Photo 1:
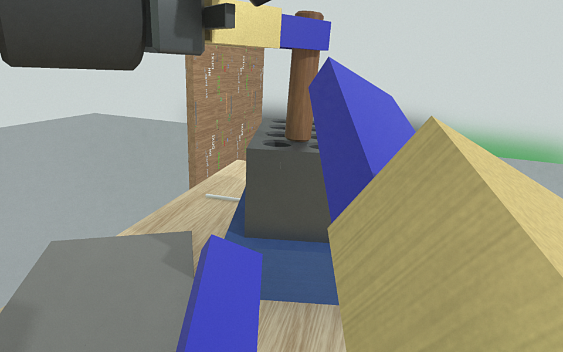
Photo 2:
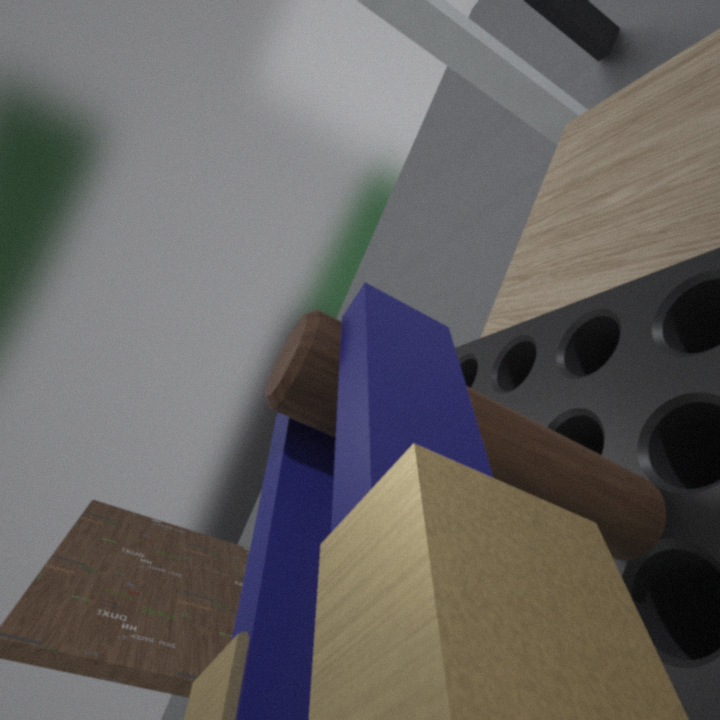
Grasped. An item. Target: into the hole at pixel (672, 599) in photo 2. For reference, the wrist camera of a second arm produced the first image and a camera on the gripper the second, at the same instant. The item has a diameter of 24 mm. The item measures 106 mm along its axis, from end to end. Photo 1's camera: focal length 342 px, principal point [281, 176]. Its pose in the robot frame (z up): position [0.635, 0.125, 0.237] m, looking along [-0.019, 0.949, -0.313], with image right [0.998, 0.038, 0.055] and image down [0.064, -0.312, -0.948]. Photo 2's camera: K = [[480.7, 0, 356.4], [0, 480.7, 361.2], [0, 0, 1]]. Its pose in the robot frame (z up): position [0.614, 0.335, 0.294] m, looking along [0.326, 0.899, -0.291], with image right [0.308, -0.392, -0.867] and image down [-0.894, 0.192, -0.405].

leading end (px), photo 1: [297, 139]
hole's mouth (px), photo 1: [277, 143]
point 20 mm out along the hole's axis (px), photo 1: [278, 120]
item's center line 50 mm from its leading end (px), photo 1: [302, 83]
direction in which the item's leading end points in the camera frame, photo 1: [-0.08, 0.95, 0.31]
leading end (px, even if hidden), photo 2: [629, 518]
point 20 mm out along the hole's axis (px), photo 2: [614, 576]
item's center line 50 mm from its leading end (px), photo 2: [489, 451]
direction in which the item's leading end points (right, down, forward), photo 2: [0.86, 0.43, 0.28]
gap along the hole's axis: 2 mm
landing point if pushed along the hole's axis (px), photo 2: [633, 520]
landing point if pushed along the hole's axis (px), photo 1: [297, 141]
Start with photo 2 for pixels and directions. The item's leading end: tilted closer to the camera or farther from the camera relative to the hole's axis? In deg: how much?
closer, 1 deg
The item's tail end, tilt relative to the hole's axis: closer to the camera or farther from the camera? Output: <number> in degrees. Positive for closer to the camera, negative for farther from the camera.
-1
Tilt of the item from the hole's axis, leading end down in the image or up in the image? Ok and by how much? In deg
down, 1 deg
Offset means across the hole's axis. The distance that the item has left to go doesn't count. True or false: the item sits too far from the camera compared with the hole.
True
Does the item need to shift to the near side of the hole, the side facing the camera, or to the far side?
near
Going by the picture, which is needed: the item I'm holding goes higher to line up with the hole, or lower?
lower
